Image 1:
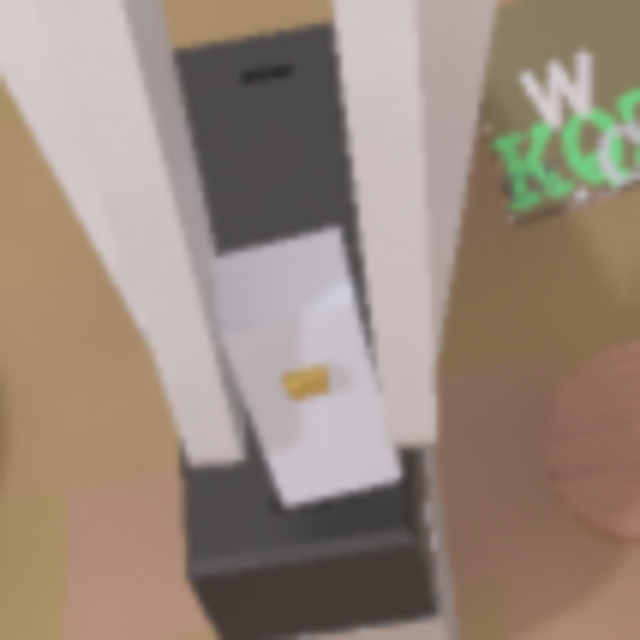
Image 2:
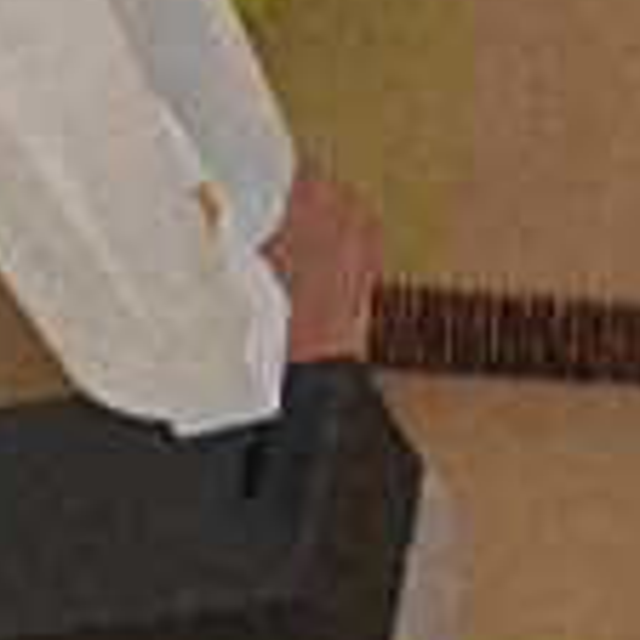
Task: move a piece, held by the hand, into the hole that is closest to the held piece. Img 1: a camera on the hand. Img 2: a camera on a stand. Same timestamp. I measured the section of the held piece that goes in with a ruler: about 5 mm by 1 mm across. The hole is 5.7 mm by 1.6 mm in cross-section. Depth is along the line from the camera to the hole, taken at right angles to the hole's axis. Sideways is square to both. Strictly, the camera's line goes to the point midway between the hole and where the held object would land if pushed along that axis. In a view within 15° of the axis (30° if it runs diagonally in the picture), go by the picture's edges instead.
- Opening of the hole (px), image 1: [300, 501]
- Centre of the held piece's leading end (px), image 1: [348, 495]
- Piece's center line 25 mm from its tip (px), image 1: [292, 320]
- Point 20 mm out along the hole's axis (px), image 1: [251, 367]
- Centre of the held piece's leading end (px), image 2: [265, 418]
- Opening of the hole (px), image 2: [252, 469]
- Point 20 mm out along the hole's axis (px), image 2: [145, 302]
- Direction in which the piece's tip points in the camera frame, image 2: [0.37, 0.67, 0.65]
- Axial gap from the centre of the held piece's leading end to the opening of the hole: 0.000 m
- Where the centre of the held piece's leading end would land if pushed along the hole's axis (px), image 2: [266, 419]
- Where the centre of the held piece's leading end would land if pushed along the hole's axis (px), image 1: [349, 496]
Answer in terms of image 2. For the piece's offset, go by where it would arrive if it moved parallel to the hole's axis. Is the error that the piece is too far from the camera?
Yes
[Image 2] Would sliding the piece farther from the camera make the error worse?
Yes
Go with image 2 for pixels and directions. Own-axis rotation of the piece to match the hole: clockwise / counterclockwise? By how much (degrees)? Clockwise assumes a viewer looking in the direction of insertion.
Hard to tell from this view: probably between 25° clockwise and 4° counterclockwise. A closer look or another angle would help.
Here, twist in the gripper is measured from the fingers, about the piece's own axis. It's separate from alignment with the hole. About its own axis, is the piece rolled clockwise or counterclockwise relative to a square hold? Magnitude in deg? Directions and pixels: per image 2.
Can't tell exactly from this view: probably between 9° clockwise and 20° counterclockwise. A closer look or another angle would help.
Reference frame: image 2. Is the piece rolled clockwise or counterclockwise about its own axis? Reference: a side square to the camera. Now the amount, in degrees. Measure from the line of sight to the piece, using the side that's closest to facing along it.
Unclear from this view: probably between 35° clockwise and 5° clockwise. A closer look or another angle would help.
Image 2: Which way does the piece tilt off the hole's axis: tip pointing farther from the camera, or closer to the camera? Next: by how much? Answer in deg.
Hard to tell from this view: somewhere between 18° closer and 10° farther. A closer look or another angle would help.
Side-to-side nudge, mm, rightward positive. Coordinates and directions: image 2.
-3 mm
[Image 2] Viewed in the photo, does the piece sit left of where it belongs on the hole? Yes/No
No
